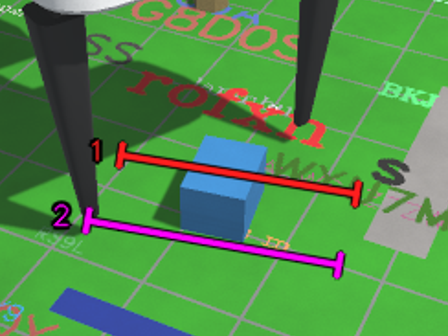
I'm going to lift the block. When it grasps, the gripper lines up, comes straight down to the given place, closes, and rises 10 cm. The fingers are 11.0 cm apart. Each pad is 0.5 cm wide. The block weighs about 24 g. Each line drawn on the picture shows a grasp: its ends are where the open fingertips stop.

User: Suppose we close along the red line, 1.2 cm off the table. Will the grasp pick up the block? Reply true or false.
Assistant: true
